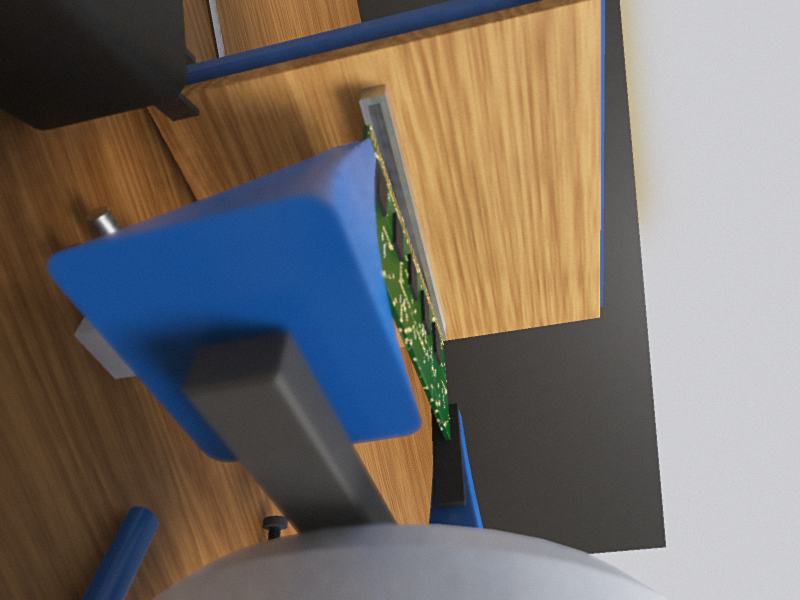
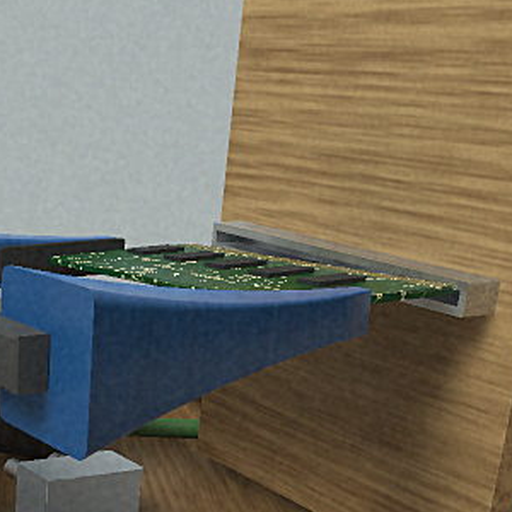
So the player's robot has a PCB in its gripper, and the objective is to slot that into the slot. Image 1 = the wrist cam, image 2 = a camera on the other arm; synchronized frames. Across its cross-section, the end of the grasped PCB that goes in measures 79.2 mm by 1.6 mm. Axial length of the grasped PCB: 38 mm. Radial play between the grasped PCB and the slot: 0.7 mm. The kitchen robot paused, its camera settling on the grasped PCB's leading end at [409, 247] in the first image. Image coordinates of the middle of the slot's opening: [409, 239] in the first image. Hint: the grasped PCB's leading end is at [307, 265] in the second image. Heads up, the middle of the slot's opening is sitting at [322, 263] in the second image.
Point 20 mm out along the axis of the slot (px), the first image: [409, 284]
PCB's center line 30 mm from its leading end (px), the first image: [412, 330]
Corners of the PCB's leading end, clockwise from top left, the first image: [365, 131], [372, 129], [441, 331], [436, 332]
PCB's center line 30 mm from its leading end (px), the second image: [188, 278]
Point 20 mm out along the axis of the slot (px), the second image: [239, 270]
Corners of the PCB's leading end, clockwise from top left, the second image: [195, 243], [449, 283], [448, 292], [194, 250]
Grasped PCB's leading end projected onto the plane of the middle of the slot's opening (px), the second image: [322, 264]
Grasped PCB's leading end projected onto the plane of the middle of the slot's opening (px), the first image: [409, 239]

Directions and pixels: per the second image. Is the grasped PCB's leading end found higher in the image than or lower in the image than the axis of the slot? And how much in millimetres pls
0 mm

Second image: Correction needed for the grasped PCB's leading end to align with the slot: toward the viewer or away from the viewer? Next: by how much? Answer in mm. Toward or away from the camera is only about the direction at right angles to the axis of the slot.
0 mm

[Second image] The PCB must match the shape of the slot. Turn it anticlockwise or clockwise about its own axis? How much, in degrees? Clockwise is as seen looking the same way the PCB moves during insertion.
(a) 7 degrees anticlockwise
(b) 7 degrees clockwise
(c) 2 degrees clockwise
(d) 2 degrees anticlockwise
c

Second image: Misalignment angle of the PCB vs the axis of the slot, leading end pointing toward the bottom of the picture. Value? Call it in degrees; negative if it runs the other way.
-1

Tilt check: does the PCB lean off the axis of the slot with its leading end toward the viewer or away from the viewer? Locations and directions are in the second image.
Away

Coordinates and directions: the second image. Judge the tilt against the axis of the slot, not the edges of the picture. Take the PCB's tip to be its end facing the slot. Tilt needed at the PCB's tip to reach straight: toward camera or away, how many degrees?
Toward, 5°

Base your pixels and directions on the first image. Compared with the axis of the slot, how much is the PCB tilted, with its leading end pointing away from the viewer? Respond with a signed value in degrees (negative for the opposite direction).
-5

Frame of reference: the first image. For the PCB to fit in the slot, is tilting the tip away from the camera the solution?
Yes
